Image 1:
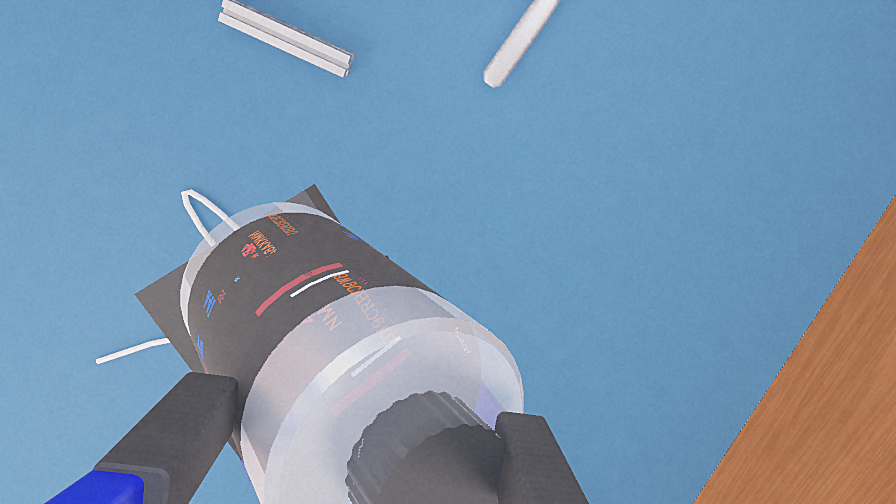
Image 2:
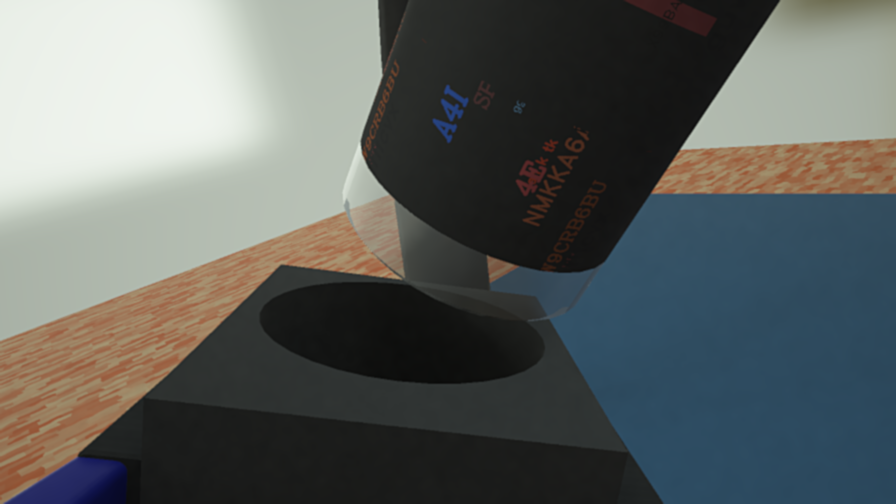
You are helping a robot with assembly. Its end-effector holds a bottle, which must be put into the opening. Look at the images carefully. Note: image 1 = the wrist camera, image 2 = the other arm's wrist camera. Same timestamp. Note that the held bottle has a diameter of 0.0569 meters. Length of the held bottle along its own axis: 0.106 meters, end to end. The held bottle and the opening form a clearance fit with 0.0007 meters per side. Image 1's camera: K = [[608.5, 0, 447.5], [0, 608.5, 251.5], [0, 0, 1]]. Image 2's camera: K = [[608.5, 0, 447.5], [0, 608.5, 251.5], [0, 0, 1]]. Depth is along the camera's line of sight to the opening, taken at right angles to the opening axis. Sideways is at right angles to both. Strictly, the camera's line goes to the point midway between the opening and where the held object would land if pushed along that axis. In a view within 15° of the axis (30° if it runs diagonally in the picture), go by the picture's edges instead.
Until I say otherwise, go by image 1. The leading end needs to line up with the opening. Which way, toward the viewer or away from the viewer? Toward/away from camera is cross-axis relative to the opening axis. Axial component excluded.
away
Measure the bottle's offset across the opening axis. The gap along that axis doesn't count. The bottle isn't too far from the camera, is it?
No, it isn't.
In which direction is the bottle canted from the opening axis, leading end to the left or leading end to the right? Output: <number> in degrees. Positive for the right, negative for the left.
-25
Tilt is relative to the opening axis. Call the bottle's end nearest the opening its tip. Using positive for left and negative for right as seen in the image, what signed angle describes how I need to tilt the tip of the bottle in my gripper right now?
-25°
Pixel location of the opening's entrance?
(276, 321)
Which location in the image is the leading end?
(275, 287)
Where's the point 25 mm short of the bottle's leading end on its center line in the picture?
(300, 318)
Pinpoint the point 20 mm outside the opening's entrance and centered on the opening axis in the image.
(267, 338)
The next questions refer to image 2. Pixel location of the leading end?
(464, 236)
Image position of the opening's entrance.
(405, 322)
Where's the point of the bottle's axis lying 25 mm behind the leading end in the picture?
(513, 138)
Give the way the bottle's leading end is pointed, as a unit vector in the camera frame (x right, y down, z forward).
[-0.38, 0.77, 0.52]
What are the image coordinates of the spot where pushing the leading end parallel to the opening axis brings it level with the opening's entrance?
(453, 310)
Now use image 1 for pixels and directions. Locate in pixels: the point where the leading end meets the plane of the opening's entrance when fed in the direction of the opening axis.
(282, 276)
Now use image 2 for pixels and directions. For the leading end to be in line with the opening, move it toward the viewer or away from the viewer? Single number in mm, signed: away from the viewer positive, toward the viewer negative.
-12.6
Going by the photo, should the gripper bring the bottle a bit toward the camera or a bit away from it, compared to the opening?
A bit toward the camera, 12.6 mm.
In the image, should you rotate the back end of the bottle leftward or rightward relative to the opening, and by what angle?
Leftward, 15°
